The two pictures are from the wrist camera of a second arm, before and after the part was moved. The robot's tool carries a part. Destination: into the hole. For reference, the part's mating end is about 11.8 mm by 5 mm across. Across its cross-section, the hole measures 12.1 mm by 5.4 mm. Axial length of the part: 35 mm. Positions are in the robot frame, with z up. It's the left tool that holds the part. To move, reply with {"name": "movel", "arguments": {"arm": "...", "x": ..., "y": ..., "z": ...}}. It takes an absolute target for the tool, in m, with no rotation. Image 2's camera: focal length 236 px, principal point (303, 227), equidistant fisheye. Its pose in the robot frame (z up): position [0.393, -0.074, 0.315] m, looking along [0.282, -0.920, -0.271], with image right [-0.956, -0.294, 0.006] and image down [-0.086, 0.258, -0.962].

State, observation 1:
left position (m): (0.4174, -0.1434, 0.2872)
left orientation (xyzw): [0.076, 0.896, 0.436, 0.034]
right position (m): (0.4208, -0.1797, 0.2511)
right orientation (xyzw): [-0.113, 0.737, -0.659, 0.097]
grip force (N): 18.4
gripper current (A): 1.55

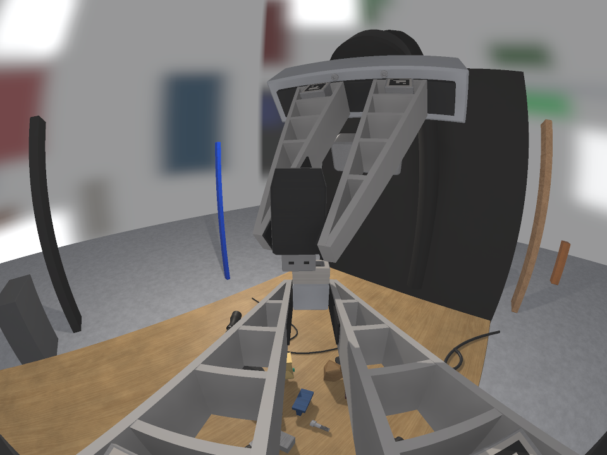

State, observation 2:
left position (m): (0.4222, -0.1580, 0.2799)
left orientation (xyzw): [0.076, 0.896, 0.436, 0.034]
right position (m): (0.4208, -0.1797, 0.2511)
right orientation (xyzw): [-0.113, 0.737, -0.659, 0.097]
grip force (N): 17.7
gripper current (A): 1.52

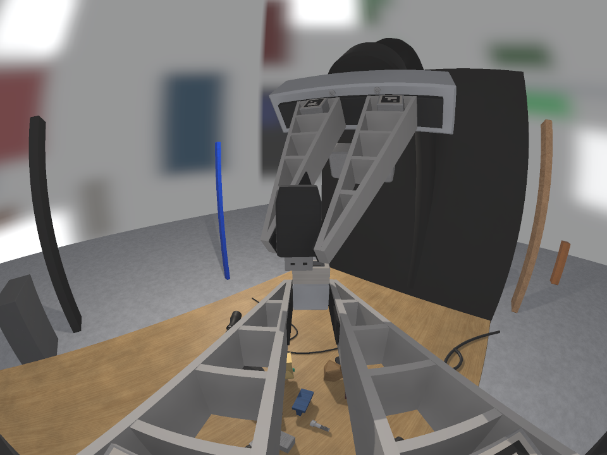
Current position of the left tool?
(0.4222, -0.1580, 0.2799)
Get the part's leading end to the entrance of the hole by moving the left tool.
{"name": "movel", "arguments": {"arm": "left", "x": 0.4196, "y": -0.1686, "z": 0.2778}}
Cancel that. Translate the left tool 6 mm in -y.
{"name": "movel", "arguments": {"arm": "left", "x": 0.4222, "y": -0.1640, "z": 0.2799}}
